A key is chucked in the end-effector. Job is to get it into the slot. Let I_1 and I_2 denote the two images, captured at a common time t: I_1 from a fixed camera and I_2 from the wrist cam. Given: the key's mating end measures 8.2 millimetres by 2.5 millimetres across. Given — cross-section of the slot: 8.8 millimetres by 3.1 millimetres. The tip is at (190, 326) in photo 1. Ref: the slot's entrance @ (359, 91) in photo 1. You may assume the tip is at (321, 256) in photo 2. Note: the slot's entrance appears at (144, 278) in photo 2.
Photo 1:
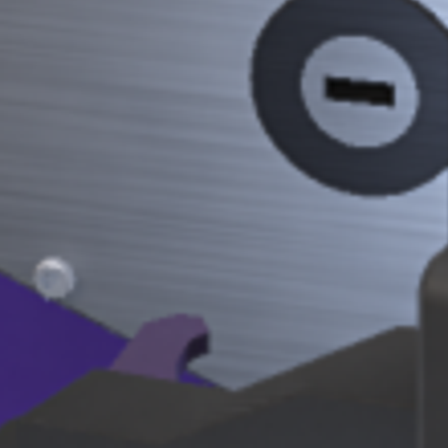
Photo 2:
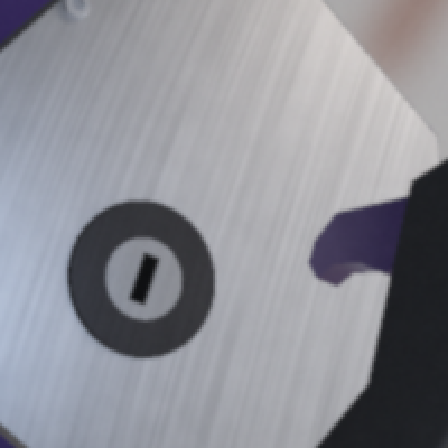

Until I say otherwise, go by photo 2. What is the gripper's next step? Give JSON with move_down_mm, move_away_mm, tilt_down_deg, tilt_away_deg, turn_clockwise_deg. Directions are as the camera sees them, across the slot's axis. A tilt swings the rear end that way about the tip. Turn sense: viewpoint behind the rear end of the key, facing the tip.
{"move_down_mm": 0.0, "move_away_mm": 0.2, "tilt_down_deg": 0, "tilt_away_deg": 0, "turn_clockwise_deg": 0}
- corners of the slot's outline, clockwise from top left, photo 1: (323, 75), (395, 83), (395, 107), (323, 99)
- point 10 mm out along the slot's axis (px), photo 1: (336, 122)
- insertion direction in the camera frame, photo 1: [0.37, -0.28, 0.89]
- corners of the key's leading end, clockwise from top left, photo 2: (314, 241), (334, 249), (328, 271), (308, 262)
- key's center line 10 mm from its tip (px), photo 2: (370, 248)
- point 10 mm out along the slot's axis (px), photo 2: (161, 276)
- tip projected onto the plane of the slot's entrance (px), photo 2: (143, 279)
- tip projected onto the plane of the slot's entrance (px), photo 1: (360, 92)

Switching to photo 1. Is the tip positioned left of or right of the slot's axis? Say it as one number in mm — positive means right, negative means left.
0.1

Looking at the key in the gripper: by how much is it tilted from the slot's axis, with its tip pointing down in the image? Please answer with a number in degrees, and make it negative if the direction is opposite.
0.0
